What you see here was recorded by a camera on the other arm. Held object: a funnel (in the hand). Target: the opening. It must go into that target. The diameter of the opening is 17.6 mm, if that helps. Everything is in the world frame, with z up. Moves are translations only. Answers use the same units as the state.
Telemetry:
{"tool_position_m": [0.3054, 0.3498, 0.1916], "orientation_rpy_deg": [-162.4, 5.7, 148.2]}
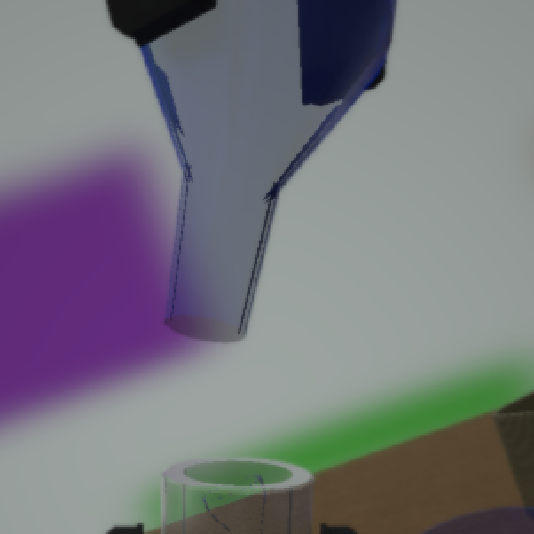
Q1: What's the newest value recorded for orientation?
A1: [-162.4, 5.7, 148.2]
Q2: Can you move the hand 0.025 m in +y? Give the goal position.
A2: [0.3054, 0.3748, 0.1916]
